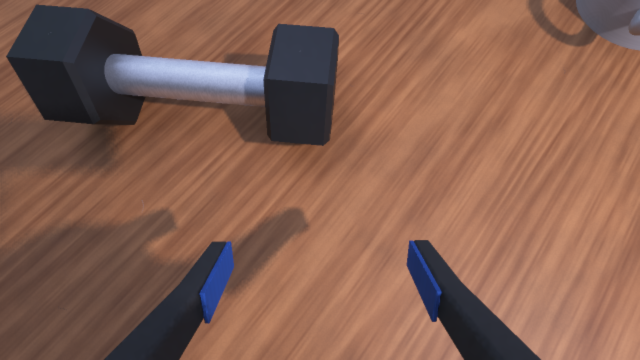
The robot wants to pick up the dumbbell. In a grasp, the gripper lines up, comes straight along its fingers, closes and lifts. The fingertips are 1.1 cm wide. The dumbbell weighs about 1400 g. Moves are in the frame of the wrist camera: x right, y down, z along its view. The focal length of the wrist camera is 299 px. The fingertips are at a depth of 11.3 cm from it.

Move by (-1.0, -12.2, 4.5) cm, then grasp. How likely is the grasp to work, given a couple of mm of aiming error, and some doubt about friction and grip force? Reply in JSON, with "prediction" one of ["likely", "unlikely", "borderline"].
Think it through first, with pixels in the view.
Open fingertips: (239, 3) and (363, 2)
Their height above the table: 6.9 cm
Way in: clear.
Between the pads: nothing. They close 0.5 cm to the side of it.
Answer: {"prediction": "unlikely"}

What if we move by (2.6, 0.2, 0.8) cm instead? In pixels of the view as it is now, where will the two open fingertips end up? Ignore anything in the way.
(302, 254) and (465, 253)

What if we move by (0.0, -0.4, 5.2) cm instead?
(260, 223) and (379, 222)

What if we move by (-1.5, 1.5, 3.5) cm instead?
(222, 265) and (356, 264)

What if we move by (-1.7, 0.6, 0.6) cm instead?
(194, 265) and (360, 264)

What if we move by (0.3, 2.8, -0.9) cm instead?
(232, 341) and (423, 339)

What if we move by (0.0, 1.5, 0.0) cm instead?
(232, 293) and (407, 291)
